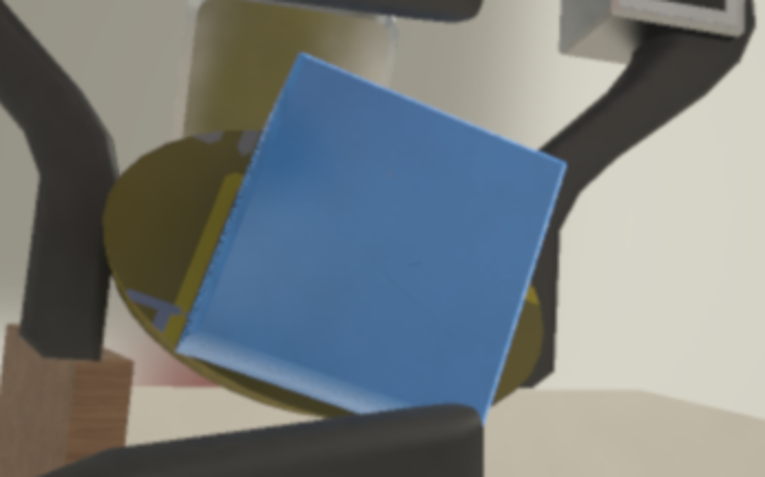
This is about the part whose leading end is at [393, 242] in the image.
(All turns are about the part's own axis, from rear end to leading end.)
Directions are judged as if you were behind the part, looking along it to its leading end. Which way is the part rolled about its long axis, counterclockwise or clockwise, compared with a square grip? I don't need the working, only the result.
counterclockwise
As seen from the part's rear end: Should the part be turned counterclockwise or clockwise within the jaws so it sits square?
clockwise
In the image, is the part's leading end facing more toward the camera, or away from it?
toward
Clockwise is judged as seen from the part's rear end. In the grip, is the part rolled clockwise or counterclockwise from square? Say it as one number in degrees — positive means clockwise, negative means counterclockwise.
-15
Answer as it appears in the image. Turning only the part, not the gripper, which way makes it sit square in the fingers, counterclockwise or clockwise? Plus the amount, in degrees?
counterclockwise, 15°
